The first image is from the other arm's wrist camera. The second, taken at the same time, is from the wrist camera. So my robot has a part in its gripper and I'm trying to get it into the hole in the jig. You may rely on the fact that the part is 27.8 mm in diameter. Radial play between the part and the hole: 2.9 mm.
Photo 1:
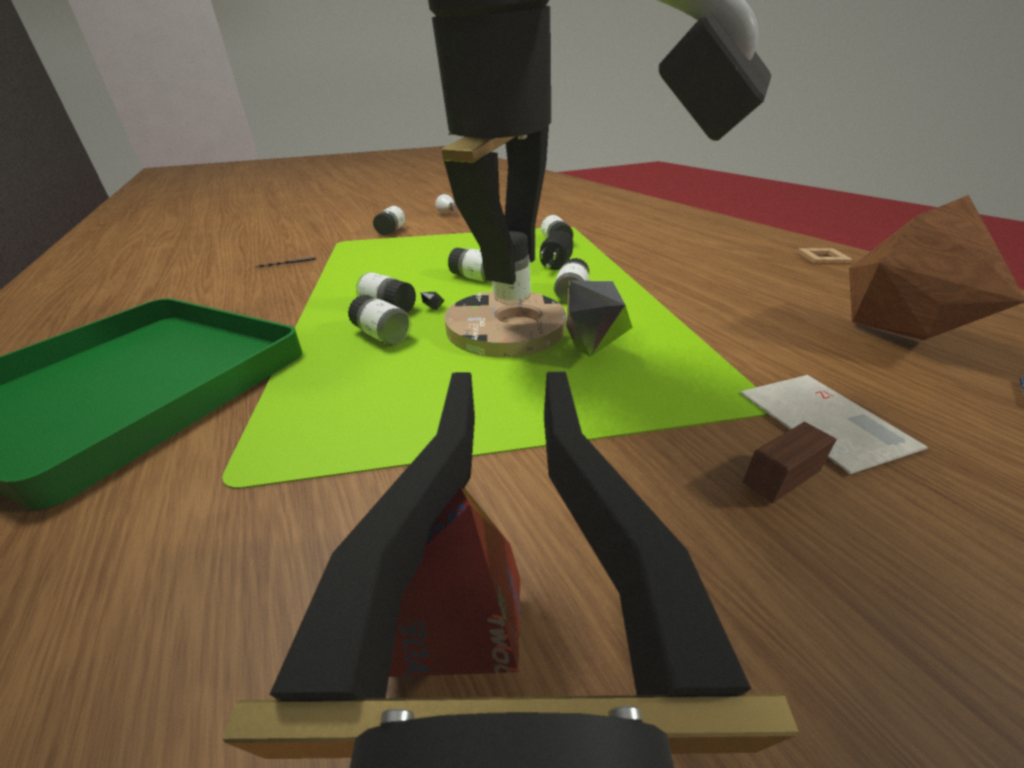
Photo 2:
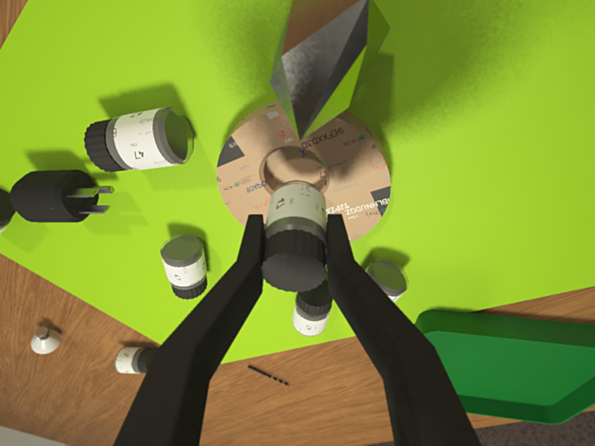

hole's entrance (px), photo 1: (518, 313)
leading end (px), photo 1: (512, 297)
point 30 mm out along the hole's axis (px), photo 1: (518, 276)
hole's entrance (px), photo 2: (293, 177)
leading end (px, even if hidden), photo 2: (297, 200)
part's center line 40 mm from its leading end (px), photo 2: (293, 263)
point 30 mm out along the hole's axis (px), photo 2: (284, 215)
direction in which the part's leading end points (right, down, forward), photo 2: [0.04, -0.69, 0.72]
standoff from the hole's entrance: 14.7 mm
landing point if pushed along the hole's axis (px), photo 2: (301, 182)
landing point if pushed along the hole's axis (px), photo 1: (512, 315)
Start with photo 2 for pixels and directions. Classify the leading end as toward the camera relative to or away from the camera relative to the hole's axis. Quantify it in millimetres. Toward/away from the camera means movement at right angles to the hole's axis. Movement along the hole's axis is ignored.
away, 2.2 mm
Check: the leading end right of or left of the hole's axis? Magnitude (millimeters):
right, 4.7 mm
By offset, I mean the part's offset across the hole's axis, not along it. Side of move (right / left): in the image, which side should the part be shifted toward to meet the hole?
Left
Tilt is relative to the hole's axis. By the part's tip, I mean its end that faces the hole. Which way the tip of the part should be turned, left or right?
It should be turned to the right.
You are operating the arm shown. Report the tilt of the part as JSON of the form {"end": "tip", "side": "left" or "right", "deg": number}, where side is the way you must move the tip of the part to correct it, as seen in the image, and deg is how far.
{"end": "tip", "side": "right", "deg": 6}
